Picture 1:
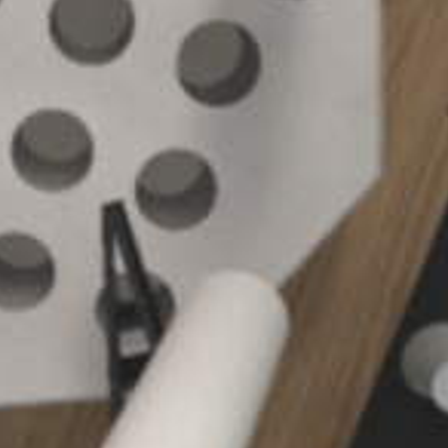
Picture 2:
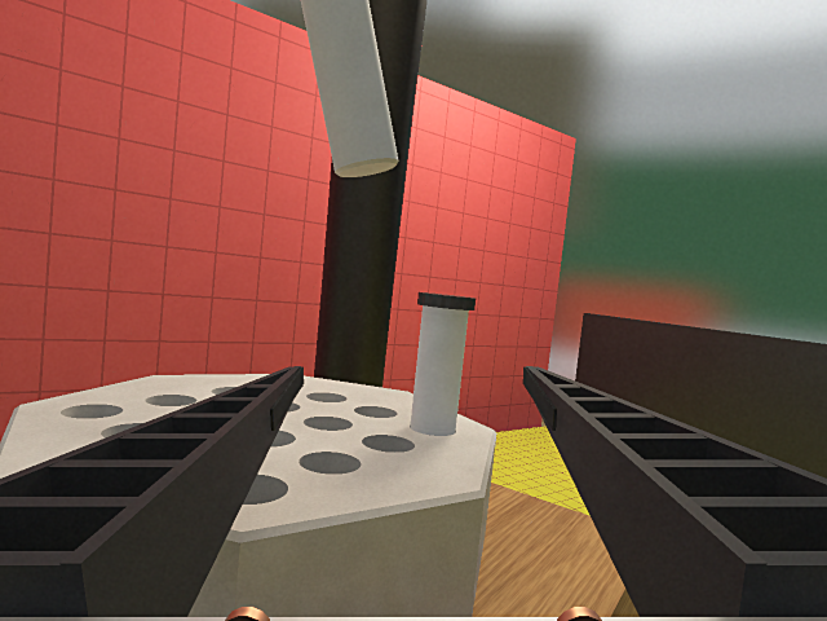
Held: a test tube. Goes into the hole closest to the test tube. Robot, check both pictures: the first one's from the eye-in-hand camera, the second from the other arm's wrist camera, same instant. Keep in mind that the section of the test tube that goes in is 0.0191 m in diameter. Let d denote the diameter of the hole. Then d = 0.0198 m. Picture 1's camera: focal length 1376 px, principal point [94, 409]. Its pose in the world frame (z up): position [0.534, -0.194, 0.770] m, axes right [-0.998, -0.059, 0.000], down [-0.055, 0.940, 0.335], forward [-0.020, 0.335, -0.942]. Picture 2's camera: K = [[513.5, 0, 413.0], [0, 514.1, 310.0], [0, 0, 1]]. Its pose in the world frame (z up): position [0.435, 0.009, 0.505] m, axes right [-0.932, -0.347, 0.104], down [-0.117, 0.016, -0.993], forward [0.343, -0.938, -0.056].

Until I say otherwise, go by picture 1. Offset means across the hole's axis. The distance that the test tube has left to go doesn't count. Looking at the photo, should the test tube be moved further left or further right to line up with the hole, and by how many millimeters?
Further left, 5.5 mm
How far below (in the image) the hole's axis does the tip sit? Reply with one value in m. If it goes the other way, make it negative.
0.0060
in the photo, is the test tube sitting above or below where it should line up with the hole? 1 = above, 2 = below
2
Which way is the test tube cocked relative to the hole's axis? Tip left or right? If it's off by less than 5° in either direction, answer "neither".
right
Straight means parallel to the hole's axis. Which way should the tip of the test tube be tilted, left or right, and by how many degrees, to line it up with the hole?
Left, 15 degrees
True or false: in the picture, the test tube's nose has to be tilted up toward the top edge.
False
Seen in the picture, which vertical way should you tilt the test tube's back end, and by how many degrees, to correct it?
Up, 7°
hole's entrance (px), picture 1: [175, 190]
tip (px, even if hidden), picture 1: [235, 320]
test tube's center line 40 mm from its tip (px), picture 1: [189, 421]
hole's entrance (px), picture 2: [330, 462]
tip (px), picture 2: [367, 170]
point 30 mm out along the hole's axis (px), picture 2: [339, 369]
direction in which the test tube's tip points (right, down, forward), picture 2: [0.19, 0.98, 0.10]
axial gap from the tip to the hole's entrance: 0.0913 m
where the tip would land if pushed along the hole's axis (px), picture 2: [337, 471]
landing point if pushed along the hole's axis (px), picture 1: [198, 215]
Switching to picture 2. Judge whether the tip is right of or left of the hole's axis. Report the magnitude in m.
right, 0.0026 m
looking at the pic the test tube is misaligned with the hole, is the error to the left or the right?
to the right
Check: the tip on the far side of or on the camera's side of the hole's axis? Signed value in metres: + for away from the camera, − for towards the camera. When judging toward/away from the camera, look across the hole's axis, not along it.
-0.0077
